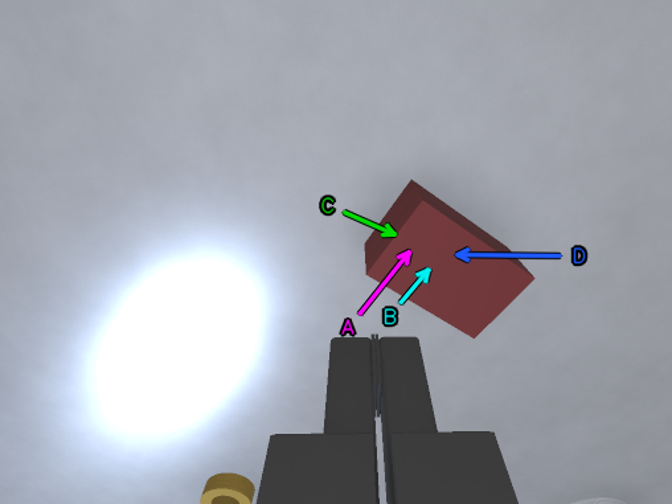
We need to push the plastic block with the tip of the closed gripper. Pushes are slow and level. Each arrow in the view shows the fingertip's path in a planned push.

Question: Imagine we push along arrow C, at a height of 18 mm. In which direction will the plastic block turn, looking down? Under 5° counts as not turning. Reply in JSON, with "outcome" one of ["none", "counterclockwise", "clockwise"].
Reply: {"outcome": "none"}
